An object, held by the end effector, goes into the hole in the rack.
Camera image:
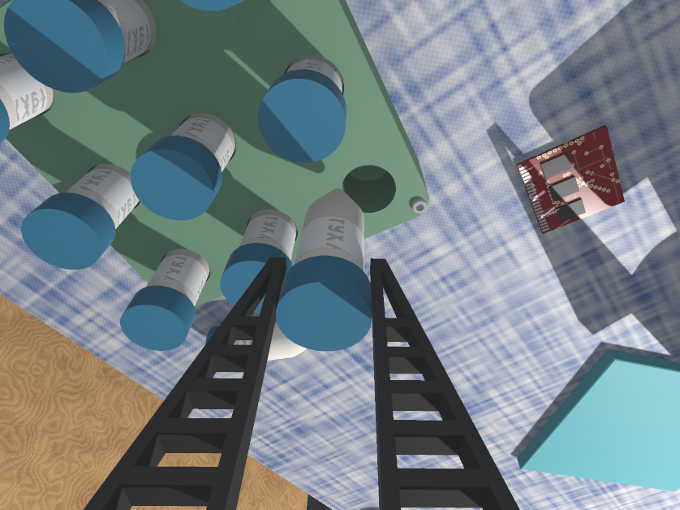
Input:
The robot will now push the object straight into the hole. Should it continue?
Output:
No. Move the object 12.4 mm right and 2.4 mm to the far side. Then guide it straight in.
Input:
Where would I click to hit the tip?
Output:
[337, 194]
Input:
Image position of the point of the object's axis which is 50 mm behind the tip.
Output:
[328, 279]
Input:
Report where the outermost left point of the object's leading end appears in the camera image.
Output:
[331, 194]
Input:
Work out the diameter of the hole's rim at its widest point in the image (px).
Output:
54 px
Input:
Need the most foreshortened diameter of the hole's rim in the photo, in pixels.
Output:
47 px
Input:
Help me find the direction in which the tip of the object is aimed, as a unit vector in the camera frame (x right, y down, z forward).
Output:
[0.01, -0.53, 0.85]
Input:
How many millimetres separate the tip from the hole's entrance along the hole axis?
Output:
8.5 mm
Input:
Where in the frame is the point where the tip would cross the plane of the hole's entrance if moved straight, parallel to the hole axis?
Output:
[338, 184]
